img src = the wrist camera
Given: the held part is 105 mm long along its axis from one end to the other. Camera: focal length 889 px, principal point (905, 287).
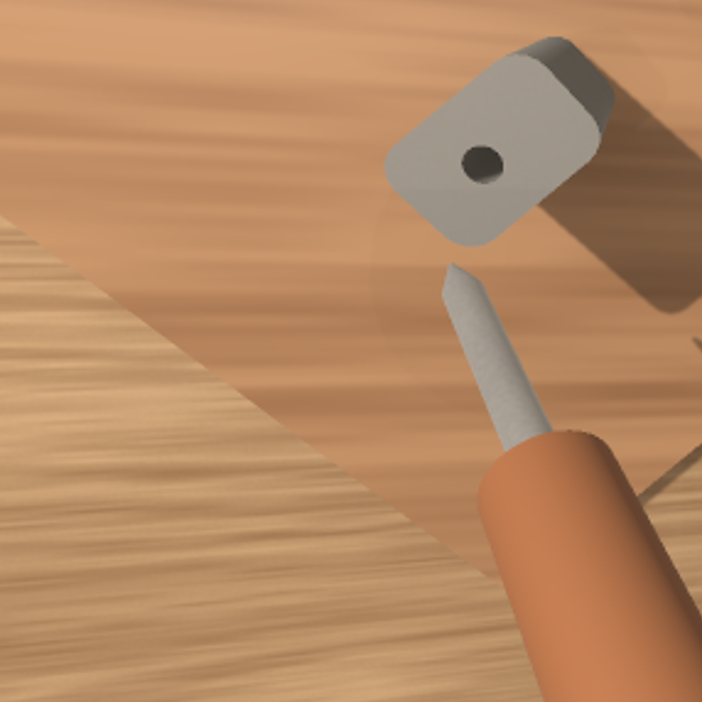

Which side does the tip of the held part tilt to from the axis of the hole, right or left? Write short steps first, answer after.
Tip at (451, 265)
50 mm back along its center line: (577, 548)
If it were straight, that would be at (295, 476)
The difference has a component of 243.6 px right
At about 14.68 px/mm, that's 243.6 / 14.68 = 16.6 mm
Its rear end leans asin(16.6 / 50) = 19° that way, so its tip points left
So: Left

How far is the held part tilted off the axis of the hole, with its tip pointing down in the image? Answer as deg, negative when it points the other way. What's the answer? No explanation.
-13

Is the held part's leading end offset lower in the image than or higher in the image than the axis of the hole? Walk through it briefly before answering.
Tip at (451, 265), hole at (482, 164)
Gap along the axis ≈ 7.6 mm
Pushed straight in, it lands at (464, 248)
Its miss has a component of 82.9 px down in the image
Scale that way ≈ 7.82 px/mm
Offset = 82.9 / 7.82 = 10.6 mm
So: Lower
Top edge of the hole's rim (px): (479, 145)
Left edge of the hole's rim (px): (462, 165)
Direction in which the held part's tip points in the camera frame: [-0.55, -0.48, 0.68]
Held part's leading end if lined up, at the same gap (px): (471, 176)
